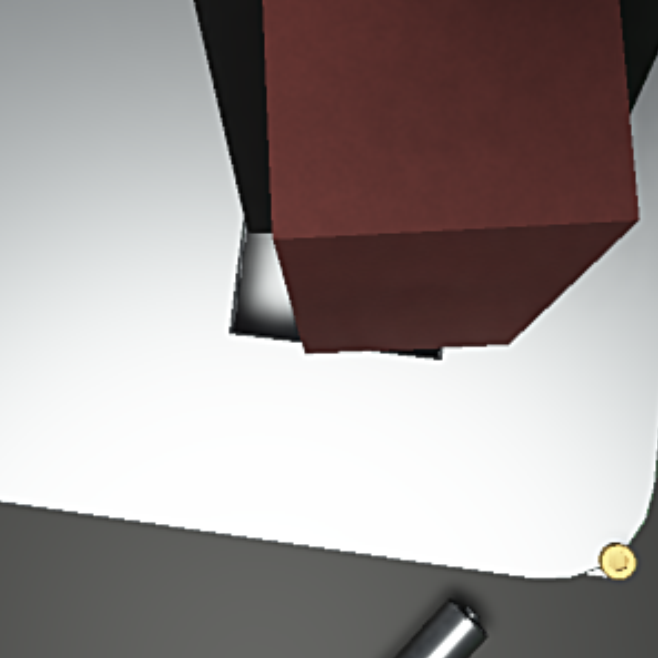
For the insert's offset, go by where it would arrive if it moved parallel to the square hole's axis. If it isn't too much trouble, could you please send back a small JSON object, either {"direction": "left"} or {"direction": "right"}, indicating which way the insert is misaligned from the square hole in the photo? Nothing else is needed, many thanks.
{"direction": "right"}
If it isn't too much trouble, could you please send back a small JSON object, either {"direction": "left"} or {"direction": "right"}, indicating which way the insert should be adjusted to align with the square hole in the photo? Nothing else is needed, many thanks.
{"direction": "left"}
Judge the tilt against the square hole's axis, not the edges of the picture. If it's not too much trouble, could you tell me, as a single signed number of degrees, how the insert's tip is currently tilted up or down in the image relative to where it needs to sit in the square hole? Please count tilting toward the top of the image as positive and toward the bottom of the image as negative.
-5°
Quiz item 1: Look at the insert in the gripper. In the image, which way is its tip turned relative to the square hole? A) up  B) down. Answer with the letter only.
B
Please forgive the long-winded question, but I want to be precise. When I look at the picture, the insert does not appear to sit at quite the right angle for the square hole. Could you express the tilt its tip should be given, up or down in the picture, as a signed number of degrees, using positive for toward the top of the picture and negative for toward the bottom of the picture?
+5°
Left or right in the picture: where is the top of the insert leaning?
Right
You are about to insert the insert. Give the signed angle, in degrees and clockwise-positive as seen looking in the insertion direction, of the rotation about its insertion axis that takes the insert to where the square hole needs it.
+10°
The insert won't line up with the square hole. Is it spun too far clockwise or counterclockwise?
It's spun 10° too far counterclockwise.
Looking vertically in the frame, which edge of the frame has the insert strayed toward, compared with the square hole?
The bottom edge
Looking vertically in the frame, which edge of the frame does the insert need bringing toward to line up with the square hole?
The top edge
